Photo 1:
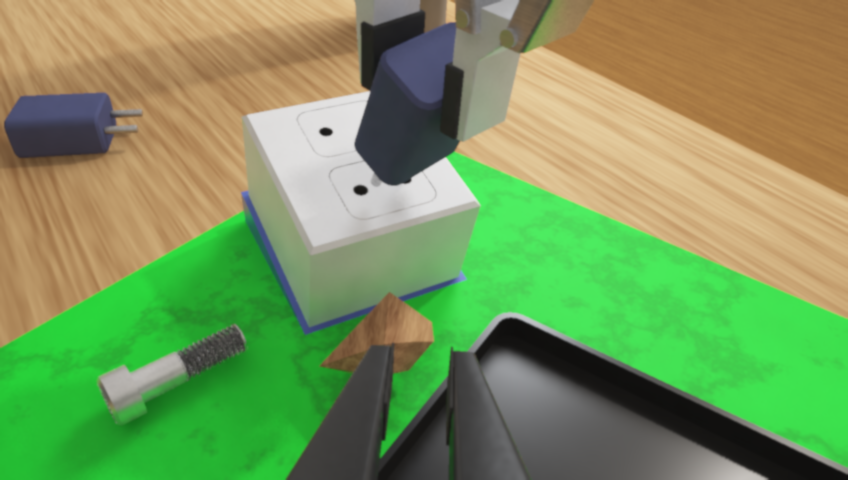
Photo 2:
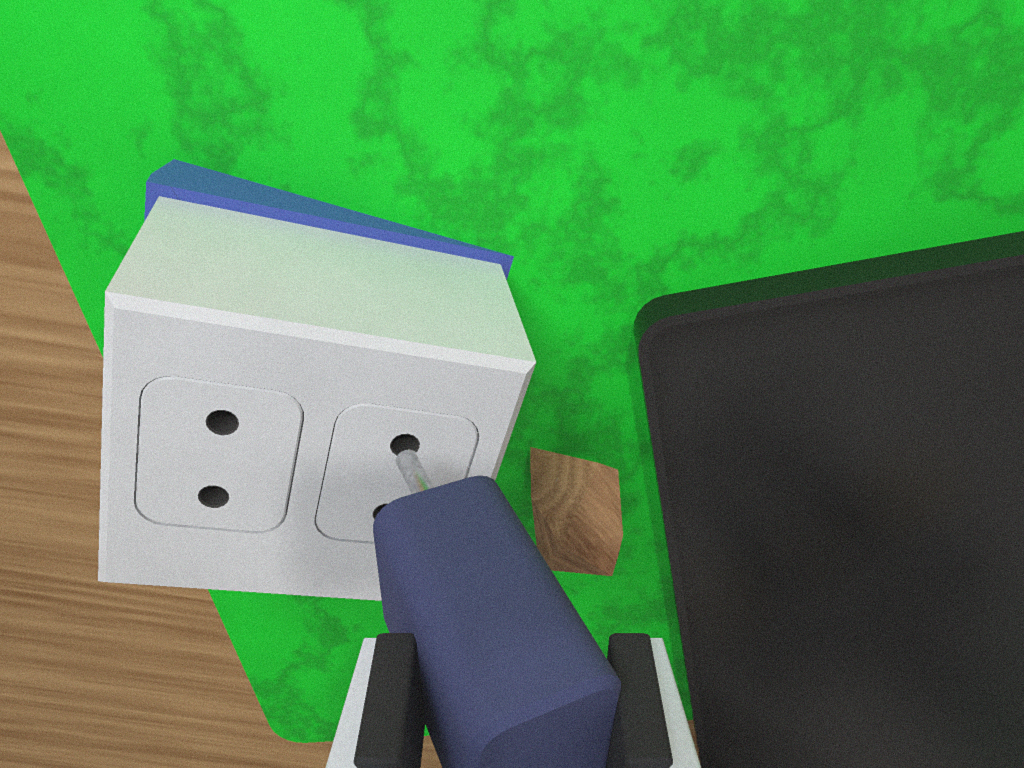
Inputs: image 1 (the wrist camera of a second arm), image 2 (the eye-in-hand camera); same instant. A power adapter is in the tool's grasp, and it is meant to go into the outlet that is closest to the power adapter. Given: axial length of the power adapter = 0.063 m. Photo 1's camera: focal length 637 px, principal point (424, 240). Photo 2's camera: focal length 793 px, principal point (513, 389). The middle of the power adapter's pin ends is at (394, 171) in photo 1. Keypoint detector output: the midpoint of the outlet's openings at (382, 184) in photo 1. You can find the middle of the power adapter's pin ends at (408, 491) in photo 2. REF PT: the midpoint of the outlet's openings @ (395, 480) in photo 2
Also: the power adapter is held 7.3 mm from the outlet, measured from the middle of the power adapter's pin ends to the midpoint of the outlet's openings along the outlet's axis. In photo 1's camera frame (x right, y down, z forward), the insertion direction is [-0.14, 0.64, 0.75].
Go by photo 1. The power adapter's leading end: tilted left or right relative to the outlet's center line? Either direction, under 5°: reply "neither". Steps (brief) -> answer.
Leading end at (394, 171)
50 mm back along its center line: (431, 88)
If it were straight, that would be at (411, 60)
The difference has a component of 23.3 px right
At about 3.11 px/mm, that's 23.3 / 3.11 = 7.5 mm
Its rear end leans asin(7.5 / 50) = 9° that way, so its leading end points left
So: Left
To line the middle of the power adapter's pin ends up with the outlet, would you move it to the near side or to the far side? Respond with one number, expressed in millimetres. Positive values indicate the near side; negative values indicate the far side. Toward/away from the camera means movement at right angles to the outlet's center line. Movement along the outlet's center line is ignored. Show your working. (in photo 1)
Photo 1: leading end at (394, 171), outlet at (382, 184)
Photo 2: leading end at (408, 491), outlet at (395, 480)
Let g be the gap along the axis, d the offset away from photo 1's camera, and s the offset to the right in photo 1
s ≈ 3.8 mm
In photo 1 it looks 5.5 mm out along the axis: 0.71 g + 0.7 d - 0.01 s = 5.5
In photo 2 it looks 2.4 mm out along the axis: 0.64 g - 0.55 d - 0.54 s = 2.4
Solving: g = 7.3 mm, d = 0.5 mm
So: 0.5
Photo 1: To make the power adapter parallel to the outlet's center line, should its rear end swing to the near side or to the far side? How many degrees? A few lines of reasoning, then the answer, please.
If it were straight, the power adapter would be seen about 47° from end-on
It's seen about 35° from end-on
Its rear end leans 47 - 35 = 12° to the near side, so its leading end points to the far side
So: Far side, 12°
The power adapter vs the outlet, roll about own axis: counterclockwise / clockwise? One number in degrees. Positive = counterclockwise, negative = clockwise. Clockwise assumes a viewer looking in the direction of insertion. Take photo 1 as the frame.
16
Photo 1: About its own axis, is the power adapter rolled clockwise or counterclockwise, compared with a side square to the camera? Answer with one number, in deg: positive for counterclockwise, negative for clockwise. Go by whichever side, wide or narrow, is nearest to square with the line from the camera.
-31
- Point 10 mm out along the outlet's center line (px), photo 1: (385, 165)
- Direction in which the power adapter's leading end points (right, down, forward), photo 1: [-0.27, 0.43, 0.86]
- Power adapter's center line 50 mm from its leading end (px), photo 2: (509, 696)
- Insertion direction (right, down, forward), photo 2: [-0.17, -0.55, 0.82]
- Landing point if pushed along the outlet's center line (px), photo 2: (406, 468)
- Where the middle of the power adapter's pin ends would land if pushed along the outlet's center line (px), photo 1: (392, 184)
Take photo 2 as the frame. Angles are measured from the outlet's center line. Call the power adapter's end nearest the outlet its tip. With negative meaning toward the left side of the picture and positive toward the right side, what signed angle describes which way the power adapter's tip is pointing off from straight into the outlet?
-15°
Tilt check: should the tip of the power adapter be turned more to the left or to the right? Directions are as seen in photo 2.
right
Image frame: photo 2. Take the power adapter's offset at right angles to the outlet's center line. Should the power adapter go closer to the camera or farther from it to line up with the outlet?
Farther
